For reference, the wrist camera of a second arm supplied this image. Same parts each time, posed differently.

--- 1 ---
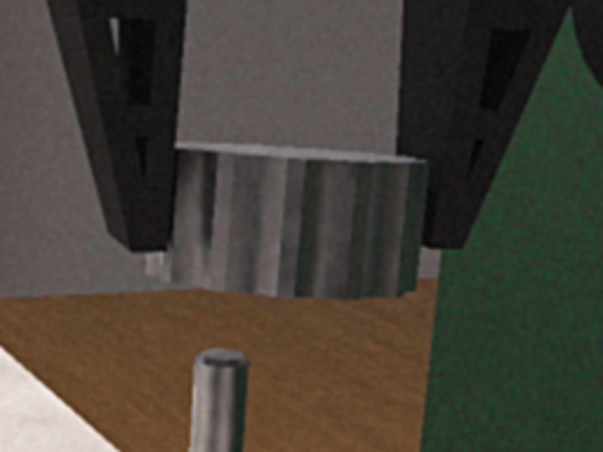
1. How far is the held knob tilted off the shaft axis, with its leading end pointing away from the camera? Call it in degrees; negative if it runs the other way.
-5.4
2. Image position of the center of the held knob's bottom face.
x=278, y=279
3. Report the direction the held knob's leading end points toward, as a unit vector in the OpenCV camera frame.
[-0.06, 0.97, 0.23]

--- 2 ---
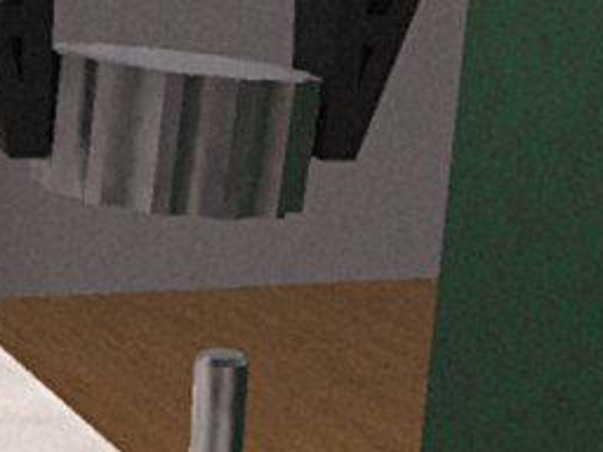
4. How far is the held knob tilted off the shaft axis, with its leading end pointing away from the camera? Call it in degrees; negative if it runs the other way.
-0.4
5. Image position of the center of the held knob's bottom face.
x=166, y=191
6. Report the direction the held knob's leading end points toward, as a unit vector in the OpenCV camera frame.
[-0.11, 0.94, 0.32]

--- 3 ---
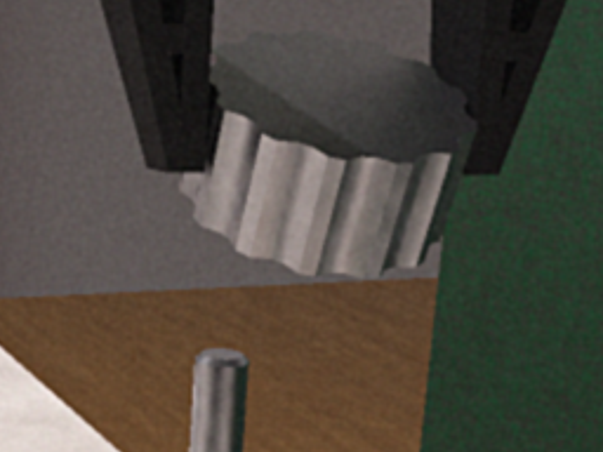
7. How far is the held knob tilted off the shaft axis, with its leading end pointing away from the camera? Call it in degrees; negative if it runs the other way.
20.3
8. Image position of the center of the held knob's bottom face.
x=311, y=204
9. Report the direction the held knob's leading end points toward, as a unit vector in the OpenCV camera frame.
[-0.14, 0.76, 0.64]

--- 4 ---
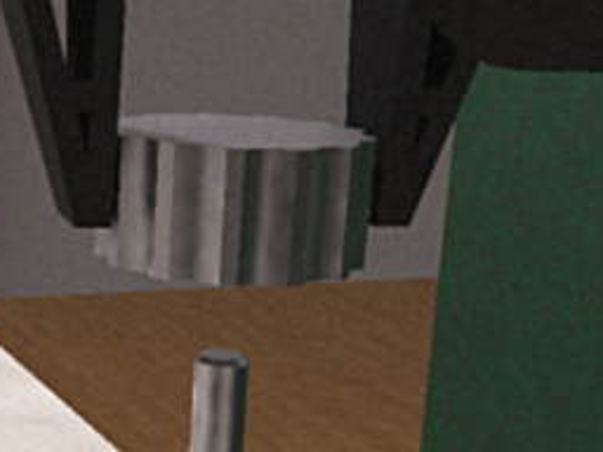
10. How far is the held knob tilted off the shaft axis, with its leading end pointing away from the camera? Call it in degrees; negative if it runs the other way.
0.0
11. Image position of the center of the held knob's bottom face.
x=228, y=256
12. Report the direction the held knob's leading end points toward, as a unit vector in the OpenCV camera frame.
[-0.04, 0.95, 0.32]
